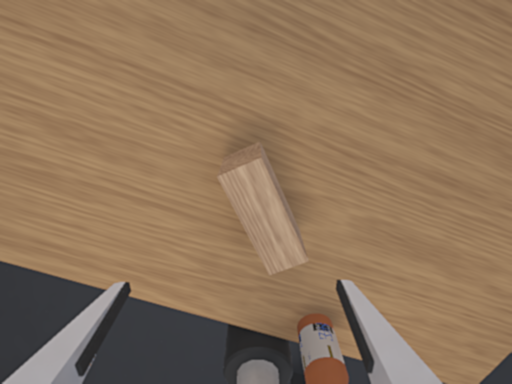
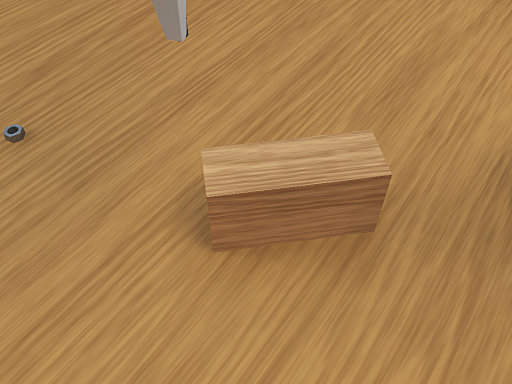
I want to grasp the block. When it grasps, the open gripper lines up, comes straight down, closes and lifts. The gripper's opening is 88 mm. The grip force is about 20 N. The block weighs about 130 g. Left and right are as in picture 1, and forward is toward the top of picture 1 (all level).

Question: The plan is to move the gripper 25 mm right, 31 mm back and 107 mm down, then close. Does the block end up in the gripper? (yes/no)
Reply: no

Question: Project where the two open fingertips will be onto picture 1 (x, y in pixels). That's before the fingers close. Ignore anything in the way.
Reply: (219, 225) and (327, 223)

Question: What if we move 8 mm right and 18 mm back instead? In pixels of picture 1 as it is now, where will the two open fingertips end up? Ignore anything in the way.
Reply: (154, 317) and (348, 315)

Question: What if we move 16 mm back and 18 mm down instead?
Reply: (149, 286) and (323, 284)
